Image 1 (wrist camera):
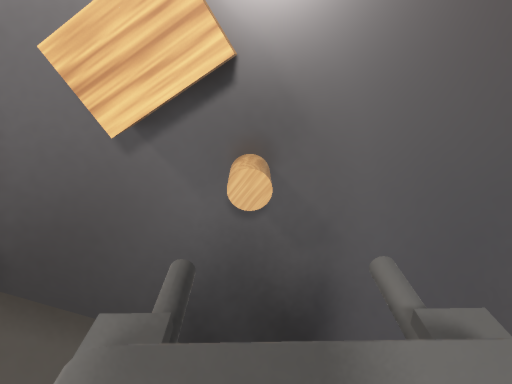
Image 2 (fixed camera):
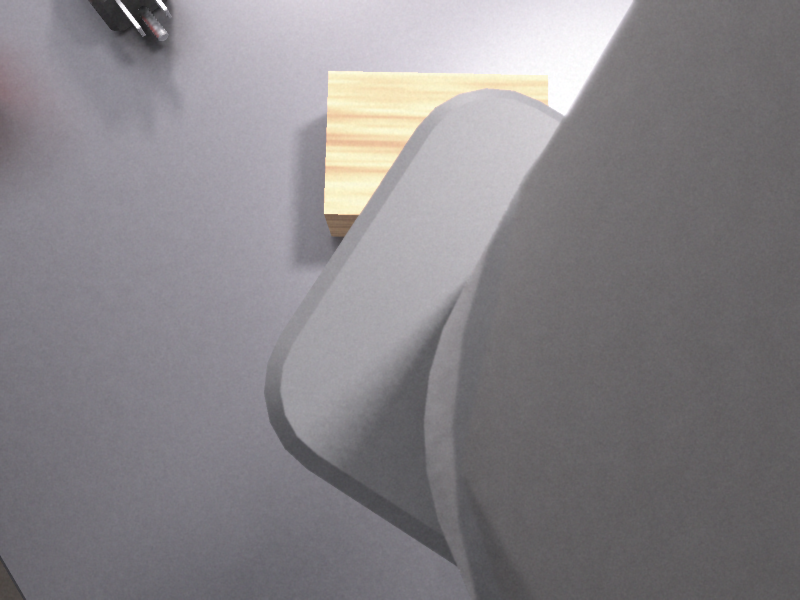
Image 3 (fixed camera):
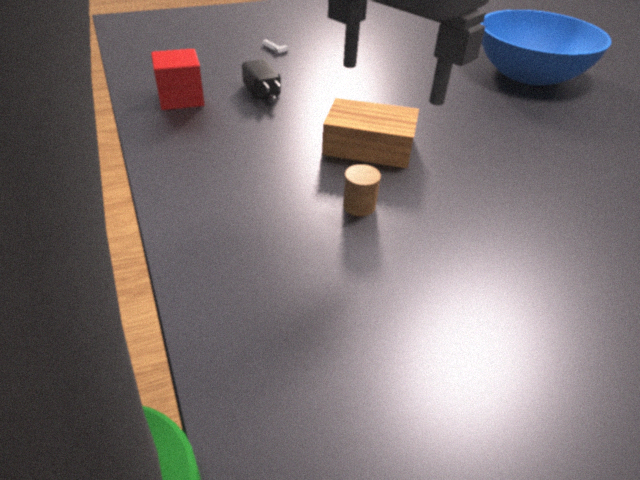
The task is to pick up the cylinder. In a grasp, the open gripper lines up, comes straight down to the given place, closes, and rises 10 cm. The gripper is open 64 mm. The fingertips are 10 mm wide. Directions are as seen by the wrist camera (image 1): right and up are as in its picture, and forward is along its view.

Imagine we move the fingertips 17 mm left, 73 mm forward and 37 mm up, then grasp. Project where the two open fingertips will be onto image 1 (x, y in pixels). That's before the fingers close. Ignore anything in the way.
(190, 177) and (297, 176)

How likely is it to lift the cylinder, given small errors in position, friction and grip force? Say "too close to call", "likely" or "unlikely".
too close to call

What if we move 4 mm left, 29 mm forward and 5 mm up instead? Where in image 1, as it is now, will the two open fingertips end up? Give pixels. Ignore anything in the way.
(199, 242) and (337, 240)

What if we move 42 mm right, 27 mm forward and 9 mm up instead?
(299, 235) and (439, 233)
